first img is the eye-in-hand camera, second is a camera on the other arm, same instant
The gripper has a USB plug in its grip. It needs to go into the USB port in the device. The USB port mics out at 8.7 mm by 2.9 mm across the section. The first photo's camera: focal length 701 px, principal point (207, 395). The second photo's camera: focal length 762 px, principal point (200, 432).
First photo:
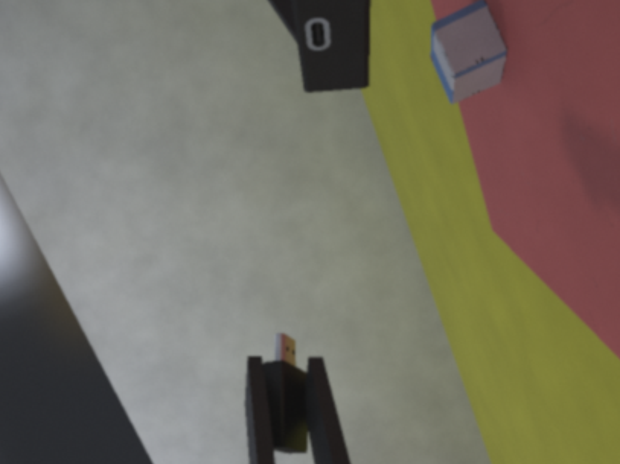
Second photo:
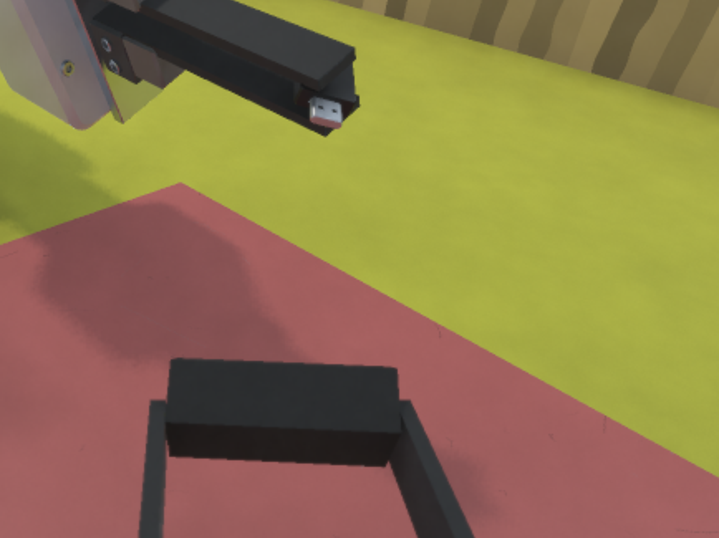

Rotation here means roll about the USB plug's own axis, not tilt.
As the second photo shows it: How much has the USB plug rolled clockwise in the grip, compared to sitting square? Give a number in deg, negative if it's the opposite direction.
29
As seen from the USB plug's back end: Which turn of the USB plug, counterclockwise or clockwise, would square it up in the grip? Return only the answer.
Clockwise
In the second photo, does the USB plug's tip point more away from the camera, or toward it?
Toward
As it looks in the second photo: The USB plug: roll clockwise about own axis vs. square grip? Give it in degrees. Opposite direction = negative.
29
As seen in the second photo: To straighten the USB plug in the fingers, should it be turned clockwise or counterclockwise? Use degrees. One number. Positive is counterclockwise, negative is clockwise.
29
